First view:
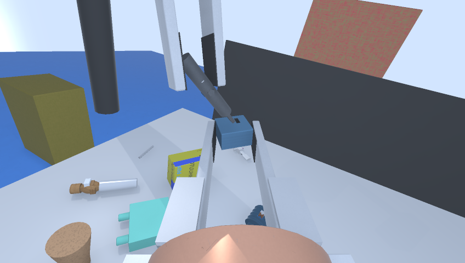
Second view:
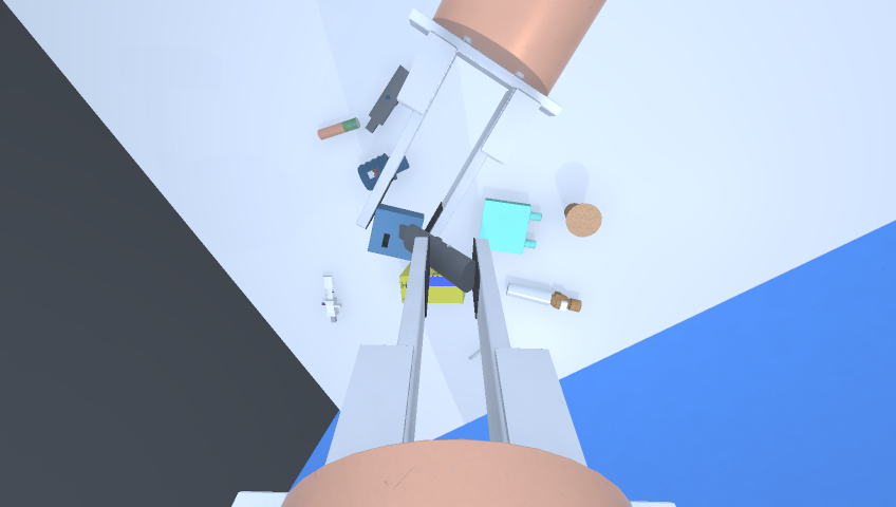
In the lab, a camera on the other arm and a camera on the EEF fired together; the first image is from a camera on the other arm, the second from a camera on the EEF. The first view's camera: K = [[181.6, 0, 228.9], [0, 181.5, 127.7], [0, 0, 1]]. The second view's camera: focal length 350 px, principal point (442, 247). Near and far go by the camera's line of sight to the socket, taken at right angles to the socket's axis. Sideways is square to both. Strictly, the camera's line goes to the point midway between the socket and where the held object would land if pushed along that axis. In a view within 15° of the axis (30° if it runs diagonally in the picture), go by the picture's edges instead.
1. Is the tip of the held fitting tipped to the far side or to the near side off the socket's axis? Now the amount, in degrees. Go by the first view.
Far side, 12°

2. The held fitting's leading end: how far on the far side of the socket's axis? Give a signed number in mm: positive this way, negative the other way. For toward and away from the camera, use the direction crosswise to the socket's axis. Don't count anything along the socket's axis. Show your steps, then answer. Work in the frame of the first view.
The first view: tip at (232, 120), socket at (237, 120)
The second view: tip at (401, 230), socket at (385, 240)
Let g be the gap along the axis, d the offset away from the first view's camera, and s the offset to the right in the first view
s ≈ -4.6 mm
In the first view it looks -0.3 mm out along the axis: 0.86 g + 0.51 d + 0.01 s = -0.3
In the second view it looks -9.4 mm out along the axis: 0.3 g + 0.94 d - 0.14 s = -9.4
Solving: g = 7.5 mm, d = -13.1 mm
Final answer: -13.1

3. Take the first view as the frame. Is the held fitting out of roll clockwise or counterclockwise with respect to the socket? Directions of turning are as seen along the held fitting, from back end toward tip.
Counterclockwise
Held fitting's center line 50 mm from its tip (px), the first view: (198, 78)
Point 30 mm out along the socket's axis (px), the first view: (238, 92)
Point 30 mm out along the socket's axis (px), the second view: (379, 255)
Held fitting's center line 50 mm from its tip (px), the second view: (447, 262)
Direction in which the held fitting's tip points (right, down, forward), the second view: [-0.57, -0.36, 0.74]
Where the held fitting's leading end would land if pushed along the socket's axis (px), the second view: (401, 227)
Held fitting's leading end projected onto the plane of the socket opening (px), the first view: (232, 127)
